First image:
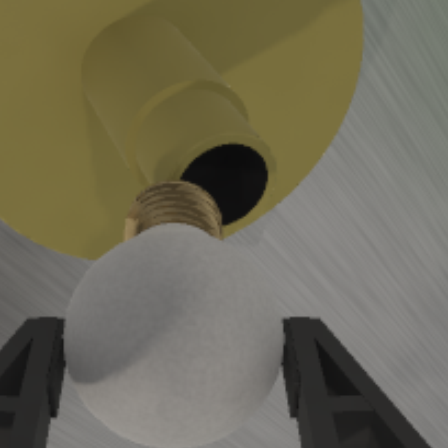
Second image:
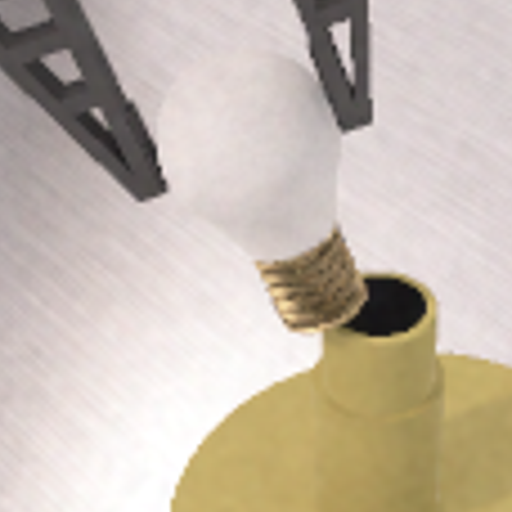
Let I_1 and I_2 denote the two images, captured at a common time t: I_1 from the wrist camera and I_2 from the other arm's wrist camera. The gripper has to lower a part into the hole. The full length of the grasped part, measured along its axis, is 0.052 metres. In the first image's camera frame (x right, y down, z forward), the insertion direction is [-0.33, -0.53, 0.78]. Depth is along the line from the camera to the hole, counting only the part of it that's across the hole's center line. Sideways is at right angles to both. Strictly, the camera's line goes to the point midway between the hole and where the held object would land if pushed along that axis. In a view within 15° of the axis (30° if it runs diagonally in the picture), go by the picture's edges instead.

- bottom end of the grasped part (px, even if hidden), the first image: [173, 220]
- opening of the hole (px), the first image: [222, 186]
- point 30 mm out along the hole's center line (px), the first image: [294, 285]
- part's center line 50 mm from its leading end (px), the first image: [173, 400]
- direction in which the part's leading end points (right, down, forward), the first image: [0.00, -0.45, 0.89]
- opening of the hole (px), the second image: [379, 305]
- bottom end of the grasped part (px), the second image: [325, 307]
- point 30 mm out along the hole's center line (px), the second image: [380, 173]
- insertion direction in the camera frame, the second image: [-0.05, 0.75, 0.66]
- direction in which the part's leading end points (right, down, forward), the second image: [0.30, 0.77, 0.57]
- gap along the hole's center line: 2.8 mm
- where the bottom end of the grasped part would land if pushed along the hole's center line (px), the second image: [325, 319]
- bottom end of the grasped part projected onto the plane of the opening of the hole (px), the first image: [168, 211]
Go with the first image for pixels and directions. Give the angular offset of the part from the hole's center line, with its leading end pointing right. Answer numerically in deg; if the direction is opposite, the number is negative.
13.2
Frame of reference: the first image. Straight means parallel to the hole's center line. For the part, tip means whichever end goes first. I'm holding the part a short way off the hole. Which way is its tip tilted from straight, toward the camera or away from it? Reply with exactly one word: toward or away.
away
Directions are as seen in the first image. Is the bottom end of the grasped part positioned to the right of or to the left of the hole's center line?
left
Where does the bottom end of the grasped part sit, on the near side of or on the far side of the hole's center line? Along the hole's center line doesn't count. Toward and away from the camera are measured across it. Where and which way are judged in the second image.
near side
